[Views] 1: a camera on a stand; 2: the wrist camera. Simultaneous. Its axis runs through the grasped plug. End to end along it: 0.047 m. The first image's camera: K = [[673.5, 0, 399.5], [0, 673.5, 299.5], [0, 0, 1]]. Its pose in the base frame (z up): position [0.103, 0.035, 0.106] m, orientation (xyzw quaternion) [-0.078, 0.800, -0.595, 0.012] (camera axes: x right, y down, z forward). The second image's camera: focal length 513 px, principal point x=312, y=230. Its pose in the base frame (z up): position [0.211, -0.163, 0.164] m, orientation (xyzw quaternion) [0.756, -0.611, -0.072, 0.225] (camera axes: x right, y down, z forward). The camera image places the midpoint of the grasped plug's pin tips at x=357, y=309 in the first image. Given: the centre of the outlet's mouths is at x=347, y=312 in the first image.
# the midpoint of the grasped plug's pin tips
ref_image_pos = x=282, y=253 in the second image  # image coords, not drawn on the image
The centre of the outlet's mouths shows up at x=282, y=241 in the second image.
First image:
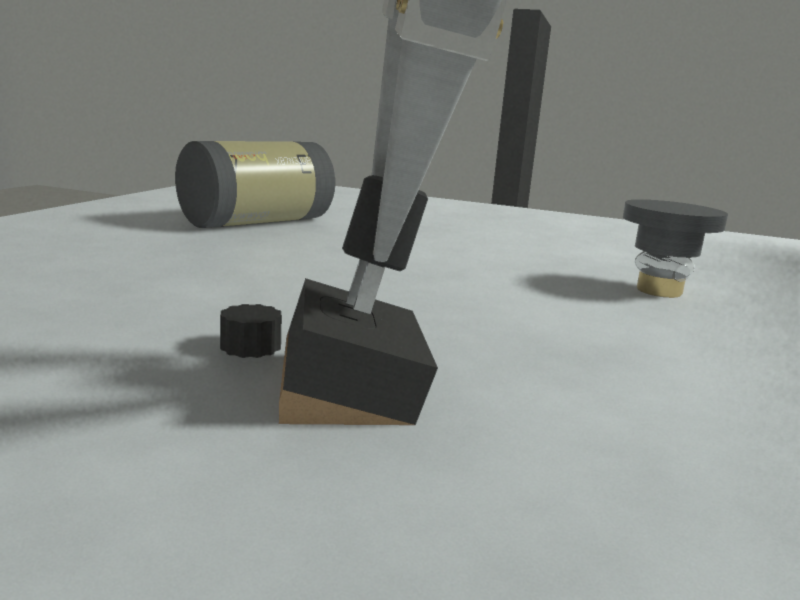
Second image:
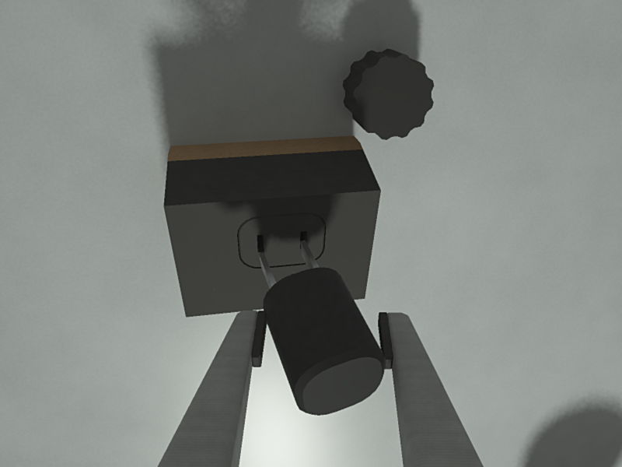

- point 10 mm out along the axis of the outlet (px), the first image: x=356, y=286
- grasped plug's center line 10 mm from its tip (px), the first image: x=365, y=282
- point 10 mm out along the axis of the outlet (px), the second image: x=286, y=265
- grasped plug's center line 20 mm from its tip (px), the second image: x=305, y=302
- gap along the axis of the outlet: 2 mm
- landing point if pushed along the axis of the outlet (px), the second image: x=282, y=248
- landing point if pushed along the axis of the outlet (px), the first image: x=355, y=314

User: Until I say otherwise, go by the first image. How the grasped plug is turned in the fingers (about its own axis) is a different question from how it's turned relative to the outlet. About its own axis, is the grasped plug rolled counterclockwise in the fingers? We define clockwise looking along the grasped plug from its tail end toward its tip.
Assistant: yes

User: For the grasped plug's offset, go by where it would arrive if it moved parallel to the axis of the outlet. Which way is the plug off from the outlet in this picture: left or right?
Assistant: right

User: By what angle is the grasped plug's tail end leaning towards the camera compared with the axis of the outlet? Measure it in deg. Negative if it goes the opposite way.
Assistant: -10

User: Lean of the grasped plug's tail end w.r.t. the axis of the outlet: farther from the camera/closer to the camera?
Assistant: farther

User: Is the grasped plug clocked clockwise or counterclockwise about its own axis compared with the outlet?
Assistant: counterclockwise

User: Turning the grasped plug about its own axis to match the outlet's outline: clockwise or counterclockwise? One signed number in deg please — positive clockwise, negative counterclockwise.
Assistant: 6

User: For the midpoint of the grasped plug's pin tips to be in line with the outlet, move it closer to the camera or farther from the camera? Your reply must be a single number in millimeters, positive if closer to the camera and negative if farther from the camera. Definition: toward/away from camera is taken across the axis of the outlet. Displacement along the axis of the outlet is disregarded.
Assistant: 0

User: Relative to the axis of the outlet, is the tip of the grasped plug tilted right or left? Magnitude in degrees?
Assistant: 1 deg right

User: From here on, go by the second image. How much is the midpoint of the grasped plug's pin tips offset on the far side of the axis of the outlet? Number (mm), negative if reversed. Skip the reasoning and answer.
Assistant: 3

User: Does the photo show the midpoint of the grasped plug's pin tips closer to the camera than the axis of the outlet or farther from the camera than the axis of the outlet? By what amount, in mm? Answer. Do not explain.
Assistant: 3 mm farther
